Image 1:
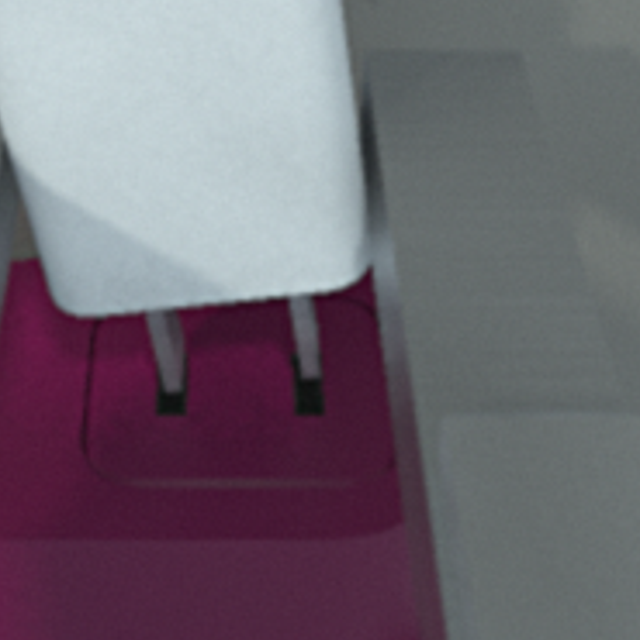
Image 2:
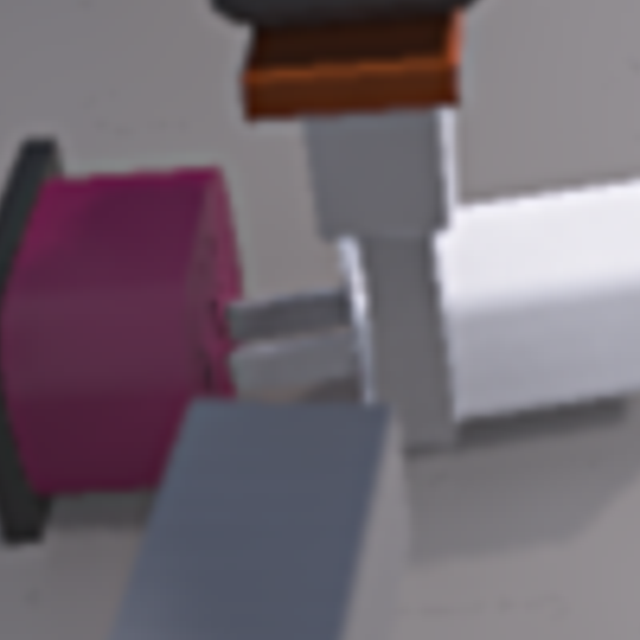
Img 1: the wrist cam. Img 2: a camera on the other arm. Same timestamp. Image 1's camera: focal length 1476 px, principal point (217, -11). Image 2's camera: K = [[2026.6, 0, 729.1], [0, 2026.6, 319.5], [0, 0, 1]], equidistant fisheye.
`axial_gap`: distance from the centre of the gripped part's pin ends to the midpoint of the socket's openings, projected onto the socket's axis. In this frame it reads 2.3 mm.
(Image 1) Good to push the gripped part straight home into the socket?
Not yet. Tilt the gripped part's tail end 9° to the right, pivoting on its tip. Move the gripped part 0.7 mm toward the viewer. Then slide it straight in.

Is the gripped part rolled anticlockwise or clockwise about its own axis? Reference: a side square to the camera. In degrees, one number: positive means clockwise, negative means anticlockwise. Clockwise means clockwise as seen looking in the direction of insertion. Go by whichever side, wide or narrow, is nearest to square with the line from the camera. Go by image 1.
+8
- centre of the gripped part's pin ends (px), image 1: (242, 360)
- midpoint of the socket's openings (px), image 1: (240, 383)
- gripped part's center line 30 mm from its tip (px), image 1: (191, 111)
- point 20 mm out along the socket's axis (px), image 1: (242, 225)
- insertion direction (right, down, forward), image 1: [0.00, 0.83, 0.55]
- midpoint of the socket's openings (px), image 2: (212, 344)
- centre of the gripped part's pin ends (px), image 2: (228, 348)
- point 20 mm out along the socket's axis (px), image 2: (346, 335)
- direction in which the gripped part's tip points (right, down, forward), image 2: [-0.97, 0.15, -0.19]
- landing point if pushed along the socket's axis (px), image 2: (213, 349)
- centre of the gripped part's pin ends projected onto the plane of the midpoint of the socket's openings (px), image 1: (242, 377)

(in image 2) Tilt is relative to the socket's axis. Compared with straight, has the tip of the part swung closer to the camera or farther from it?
closer

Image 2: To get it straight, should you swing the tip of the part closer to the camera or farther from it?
farther
